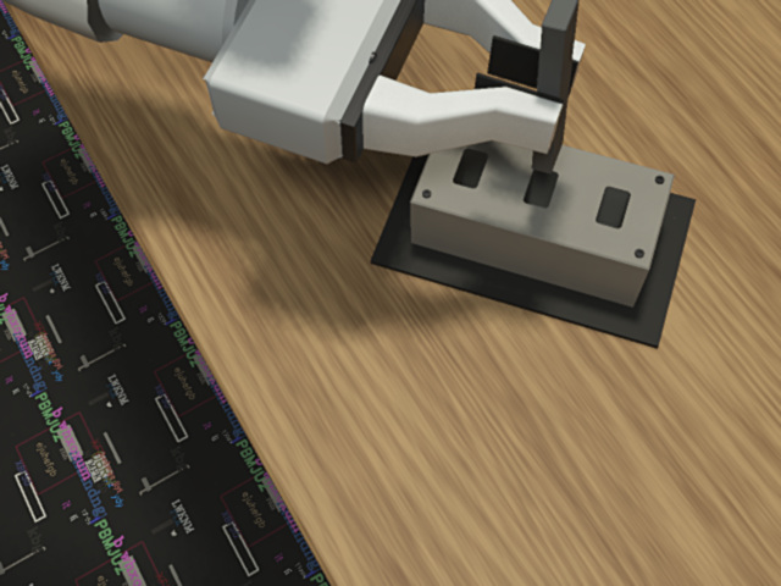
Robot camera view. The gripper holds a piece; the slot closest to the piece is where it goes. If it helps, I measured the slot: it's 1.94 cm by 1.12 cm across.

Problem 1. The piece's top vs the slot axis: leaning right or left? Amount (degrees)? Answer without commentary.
Left, 3 degrees

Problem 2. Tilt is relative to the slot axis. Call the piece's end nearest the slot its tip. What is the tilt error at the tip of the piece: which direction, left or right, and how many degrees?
Right, 3°

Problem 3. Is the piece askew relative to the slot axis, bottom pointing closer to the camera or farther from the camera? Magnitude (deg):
Closer, 1 degree

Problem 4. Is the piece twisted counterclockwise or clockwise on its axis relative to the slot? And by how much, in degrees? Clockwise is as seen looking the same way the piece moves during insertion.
Clockwise, 2 degrees

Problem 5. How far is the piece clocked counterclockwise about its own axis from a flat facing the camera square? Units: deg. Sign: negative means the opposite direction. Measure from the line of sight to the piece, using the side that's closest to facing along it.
-13

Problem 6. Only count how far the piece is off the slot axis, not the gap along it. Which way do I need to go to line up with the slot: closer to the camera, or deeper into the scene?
Deeper into the scene.

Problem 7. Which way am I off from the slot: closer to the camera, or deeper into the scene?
Closer to the camera.
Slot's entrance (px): (541, 187)
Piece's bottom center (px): (547, 155)
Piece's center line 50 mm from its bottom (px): (555, 70)
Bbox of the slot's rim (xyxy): [521, 165, 559, 209]
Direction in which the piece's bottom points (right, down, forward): [0.09, 0.47, 0.88]
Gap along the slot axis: 0.0285 m
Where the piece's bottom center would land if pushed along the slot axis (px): (539, 194)
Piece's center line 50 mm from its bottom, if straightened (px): (563, 73)
